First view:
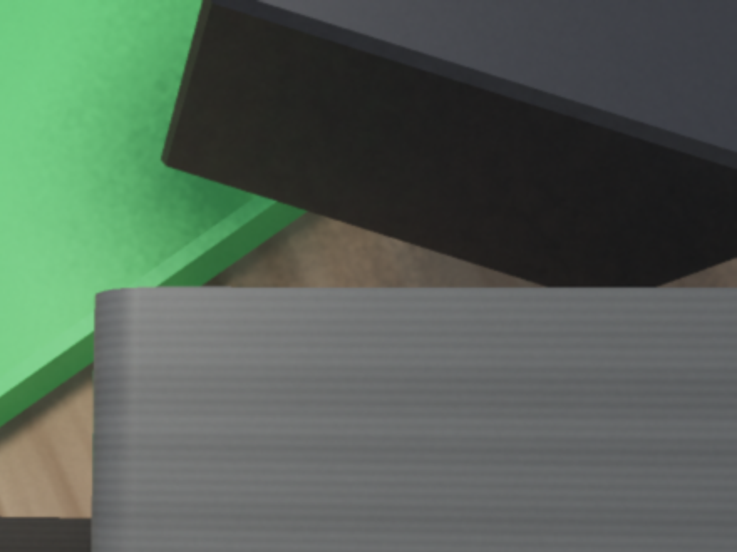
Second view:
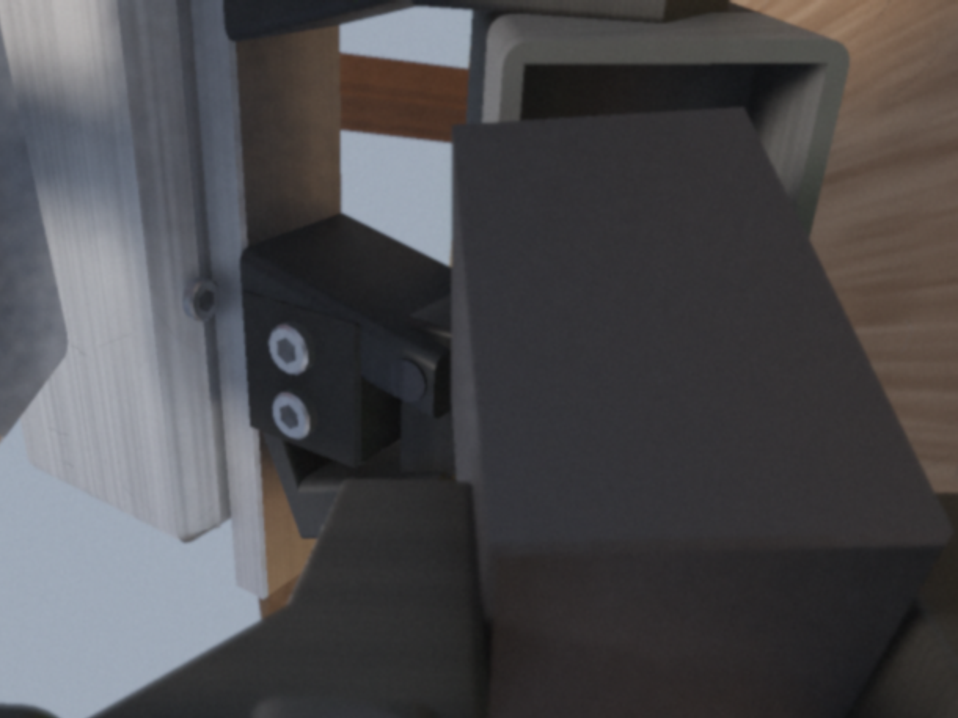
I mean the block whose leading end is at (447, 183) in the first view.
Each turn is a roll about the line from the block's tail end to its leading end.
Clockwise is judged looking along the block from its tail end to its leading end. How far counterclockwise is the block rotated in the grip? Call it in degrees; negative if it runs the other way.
3.0

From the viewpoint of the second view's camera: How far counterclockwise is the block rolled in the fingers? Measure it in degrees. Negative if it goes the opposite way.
3.0

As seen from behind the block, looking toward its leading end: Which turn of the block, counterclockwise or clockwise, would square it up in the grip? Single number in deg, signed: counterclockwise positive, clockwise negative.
-3.0

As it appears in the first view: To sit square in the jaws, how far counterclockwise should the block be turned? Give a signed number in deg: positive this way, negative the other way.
3.0
